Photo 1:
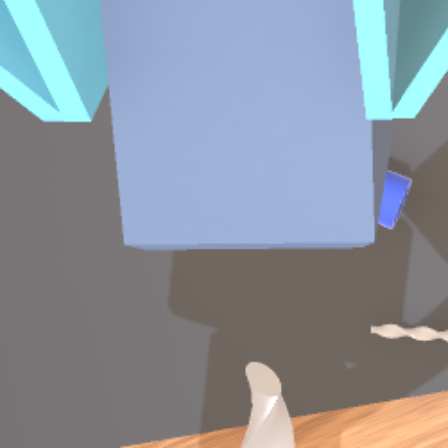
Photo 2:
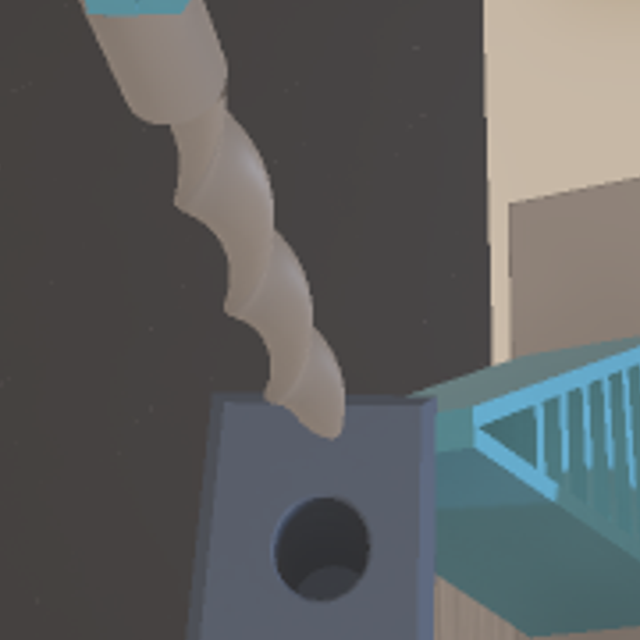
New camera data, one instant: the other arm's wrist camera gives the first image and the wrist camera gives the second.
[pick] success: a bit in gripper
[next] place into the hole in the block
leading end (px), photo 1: [263, 379]
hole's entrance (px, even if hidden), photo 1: [294, 203]
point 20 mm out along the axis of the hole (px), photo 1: [305, 426]
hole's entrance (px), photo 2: [321, 546]
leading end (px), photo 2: [313, 409]
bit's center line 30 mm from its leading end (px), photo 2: [203, 145]
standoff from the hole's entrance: 15 mm
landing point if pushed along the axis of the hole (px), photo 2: [326, 494]
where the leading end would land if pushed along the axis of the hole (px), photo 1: [252, 204]

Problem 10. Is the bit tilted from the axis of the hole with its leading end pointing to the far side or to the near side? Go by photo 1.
near side

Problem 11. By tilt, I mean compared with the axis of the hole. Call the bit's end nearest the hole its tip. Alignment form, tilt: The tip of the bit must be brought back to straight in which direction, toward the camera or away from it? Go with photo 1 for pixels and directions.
The tip must be brought back 7° away from the camera.

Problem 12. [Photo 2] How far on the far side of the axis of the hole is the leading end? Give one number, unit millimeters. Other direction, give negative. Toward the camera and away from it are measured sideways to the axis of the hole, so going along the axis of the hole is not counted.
3

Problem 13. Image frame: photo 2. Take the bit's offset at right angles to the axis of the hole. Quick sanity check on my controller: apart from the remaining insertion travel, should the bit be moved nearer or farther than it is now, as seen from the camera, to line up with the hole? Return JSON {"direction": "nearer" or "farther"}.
{"direction": "nearer"}
